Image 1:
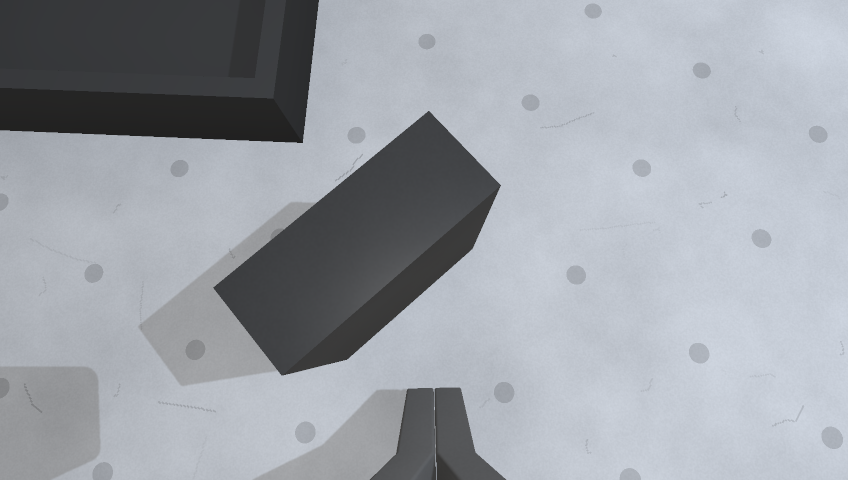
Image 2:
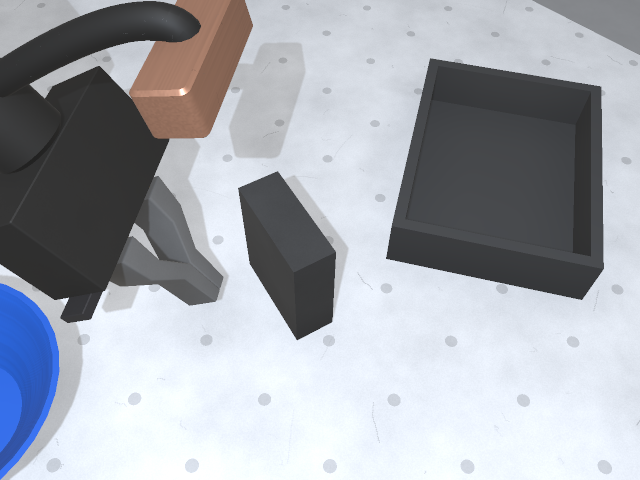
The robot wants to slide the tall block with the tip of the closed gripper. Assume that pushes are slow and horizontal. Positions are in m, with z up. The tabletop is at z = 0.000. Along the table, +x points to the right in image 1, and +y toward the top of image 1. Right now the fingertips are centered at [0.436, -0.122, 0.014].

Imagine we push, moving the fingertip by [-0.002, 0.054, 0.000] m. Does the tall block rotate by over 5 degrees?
Yes.

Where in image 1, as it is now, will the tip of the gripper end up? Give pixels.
[429, 261]

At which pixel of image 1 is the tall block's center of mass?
[378, 262]
